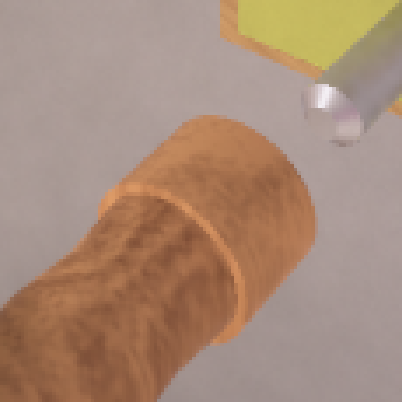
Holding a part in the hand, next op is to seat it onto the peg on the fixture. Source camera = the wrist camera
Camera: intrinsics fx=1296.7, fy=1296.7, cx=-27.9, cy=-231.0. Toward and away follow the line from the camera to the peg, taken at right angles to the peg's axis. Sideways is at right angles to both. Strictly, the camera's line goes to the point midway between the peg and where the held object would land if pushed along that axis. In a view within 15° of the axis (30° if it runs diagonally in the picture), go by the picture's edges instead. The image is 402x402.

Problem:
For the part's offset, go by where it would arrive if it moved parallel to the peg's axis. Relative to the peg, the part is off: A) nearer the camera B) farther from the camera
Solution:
B

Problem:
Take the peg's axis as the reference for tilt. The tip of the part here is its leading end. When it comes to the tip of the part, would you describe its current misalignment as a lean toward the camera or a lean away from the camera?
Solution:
Away

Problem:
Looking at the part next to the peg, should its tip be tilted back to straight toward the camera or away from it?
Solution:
Its tip should be tilted back toward the camera.

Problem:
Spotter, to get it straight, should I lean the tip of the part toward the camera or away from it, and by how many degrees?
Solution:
Toward the camera, 2°
